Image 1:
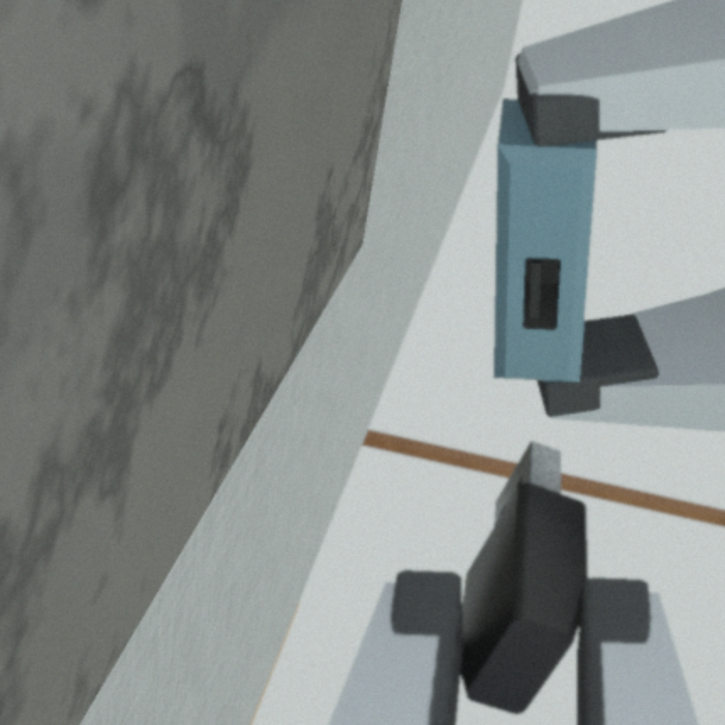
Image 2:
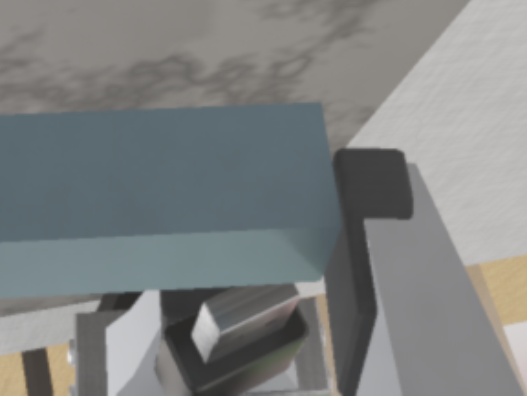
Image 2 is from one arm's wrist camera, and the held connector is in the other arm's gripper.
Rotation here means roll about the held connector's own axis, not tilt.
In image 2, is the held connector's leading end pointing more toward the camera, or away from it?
toward
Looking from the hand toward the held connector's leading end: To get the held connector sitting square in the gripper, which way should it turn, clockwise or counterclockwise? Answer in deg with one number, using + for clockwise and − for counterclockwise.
-22
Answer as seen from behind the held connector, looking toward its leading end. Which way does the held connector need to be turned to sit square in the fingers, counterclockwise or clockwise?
counterclockwise
